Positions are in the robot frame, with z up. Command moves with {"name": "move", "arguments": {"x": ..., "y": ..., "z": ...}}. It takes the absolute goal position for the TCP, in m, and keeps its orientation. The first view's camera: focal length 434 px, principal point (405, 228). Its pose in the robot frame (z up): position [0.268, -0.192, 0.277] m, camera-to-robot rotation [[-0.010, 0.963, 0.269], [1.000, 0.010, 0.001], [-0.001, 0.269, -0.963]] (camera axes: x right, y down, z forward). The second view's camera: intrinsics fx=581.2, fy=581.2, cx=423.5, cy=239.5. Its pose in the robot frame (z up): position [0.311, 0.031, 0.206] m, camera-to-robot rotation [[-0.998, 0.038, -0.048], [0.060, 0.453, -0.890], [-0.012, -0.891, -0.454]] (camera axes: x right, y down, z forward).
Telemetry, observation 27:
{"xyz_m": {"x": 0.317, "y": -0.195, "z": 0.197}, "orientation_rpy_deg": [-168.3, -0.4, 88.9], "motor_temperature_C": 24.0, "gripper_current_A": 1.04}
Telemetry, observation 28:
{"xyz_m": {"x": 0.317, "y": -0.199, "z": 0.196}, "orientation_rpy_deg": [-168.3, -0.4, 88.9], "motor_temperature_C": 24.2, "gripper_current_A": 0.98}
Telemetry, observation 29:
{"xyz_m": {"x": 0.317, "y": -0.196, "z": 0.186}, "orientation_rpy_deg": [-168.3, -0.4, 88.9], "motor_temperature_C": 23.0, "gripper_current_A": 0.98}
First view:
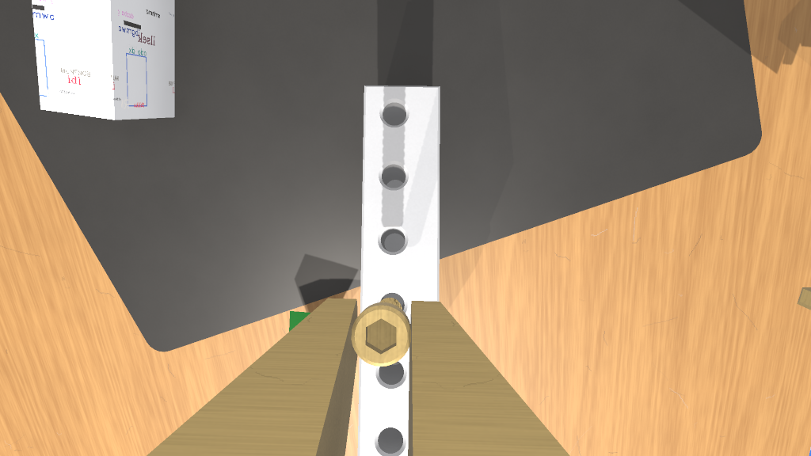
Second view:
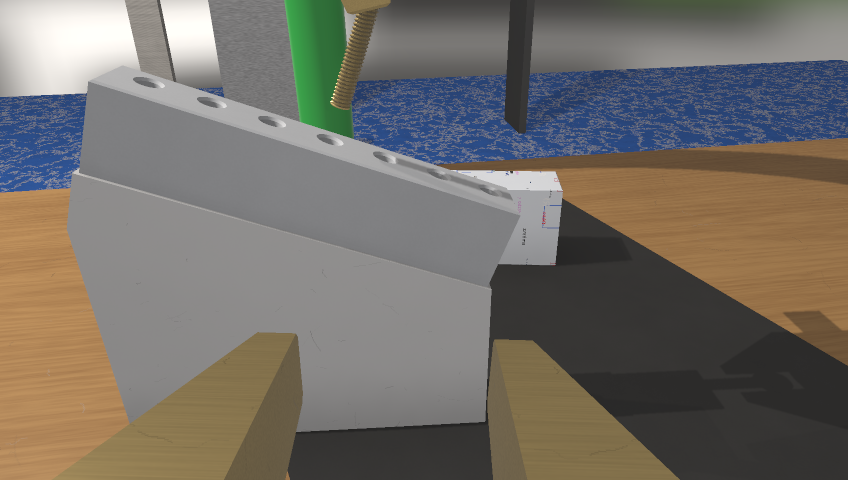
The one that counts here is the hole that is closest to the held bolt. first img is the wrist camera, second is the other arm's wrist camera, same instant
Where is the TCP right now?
{"x": 0.317, "y": -0.196, "z": 0.186}

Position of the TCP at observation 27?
{"x": 0.317, "y": -0.195, "z": 0.197}
